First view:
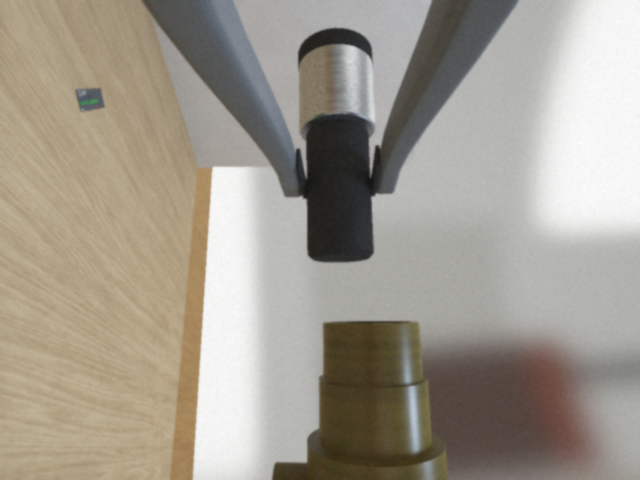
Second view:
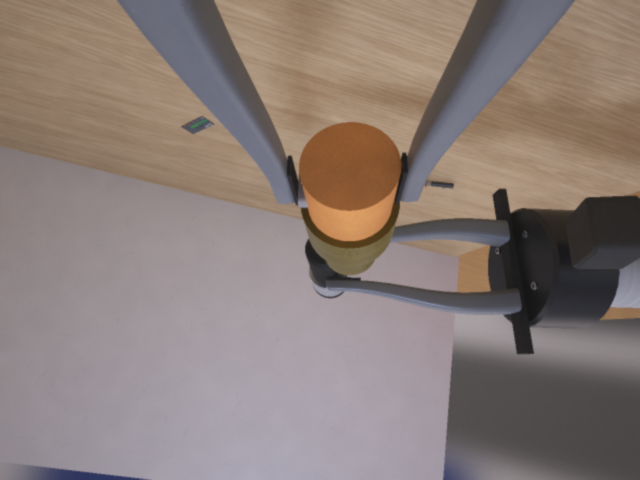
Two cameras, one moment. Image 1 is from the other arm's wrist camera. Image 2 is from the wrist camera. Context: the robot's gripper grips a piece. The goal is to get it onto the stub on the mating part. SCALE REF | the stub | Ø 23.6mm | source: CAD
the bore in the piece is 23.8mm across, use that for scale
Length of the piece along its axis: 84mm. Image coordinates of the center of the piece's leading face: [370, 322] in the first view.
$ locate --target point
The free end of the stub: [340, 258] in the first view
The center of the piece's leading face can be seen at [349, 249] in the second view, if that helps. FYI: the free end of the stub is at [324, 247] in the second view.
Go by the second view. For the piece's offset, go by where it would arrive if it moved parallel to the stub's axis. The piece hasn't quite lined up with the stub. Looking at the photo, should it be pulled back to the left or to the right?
It should be pulled back to the left.
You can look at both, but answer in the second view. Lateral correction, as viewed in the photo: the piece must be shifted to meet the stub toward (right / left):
Left
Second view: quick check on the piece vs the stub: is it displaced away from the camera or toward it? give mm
toward the camera, 9.7 mm
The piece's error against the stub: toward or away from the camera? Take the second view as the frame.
Toward
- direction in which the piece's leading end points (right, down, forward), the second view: [0.08, 0.34, 0.94]
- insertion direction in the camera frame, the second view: [0.08, 0.34, 0.94]
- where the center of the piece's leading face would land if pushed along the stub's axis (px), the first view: [367, 251]
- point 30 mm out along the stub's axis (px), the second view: [320, 229]
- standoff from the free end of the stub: 21.6 mm
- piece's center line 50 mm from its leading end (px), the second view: [349, 209]
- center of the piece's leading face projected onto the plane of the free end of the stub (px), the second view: [349, 261]
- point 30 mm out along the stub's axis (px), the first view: [343, 346]
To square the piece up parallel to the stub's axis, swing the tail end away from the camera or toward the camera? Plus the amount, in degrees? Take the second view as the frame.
0°
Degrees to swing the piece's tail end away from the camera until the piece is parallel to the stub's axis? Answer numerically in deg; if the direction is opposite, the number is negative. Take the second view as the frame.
0
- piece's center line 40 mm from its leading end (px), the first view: [375, 467]
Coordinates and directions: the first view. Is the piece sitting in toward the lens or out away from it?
in
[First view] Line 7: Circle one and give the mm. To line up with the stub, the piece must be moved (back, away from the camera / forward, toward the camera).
Back, away from the camera, 14.8 mm
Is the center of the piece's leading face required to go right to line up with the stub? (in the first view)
no
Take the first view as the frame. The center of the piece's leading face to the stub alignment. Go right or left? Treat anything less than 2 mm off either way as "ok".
left
